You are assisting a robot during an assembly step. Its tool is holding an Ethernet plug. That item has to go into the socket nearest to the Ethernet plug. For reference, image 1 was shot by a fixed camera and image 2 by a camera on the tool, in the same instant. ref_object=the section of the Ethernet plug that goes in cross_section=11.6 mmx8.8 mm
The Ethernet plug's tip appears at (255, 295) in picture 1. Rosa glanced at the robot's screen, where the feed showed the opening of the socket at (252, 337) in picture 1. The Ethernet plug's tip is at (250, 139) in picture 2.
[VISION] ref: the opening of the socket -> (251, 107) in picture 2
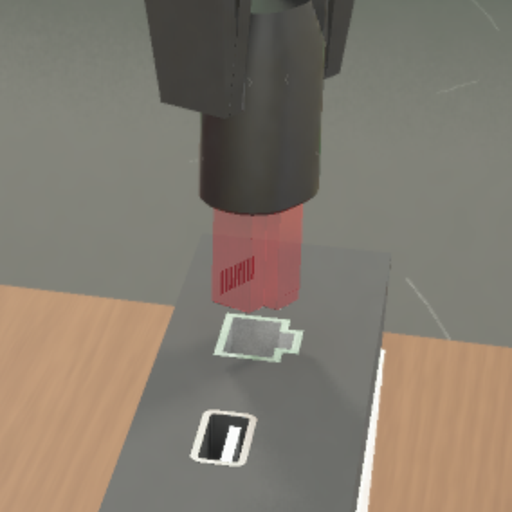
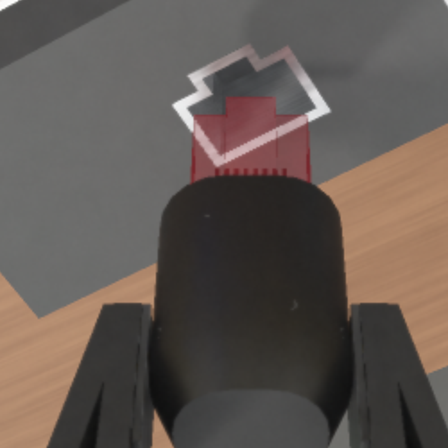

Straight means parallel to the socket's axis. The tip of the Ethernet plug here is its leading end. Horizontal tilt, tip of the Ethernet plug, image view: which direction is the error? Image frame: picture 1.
Right
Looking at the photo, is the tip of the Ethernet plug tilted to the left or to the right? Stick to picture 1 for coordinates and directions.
To the right.
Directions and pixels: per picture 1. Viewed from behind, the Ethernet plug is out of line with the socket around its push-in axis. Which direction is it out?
Clockwise
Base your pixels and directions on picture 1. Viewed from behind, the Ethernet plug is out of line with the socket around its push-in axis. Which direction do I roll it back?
Counterclockwise
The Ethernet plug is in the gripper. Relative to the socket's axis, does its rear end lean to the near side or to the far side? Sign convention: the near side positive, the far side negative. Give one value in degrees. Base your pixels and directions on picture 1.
-1
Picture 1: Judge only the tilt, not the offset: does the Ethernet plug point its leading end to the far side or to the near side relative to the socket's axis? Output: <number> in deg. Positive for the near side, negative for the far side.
+1
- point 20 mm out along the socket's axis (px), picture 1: (262, 206)
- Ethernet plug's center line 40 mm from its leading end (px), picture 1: (264, 17)
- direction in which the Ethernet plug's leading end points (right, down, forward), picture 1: [0.02, 0.91, 0.41]
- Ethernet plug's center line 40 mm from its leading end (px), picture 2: (250, 415)
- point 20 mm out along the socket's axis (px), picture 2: (249, 215)
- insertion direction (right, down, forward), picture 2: [0.01, -0.53, 0.84]
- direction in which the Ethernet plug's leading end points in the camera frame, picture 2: [0.00, -0.57, 0.82]
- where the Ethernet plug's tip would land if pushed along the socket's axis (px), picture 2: (251, 107)
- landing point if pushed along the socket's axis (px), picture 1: (252, 337)
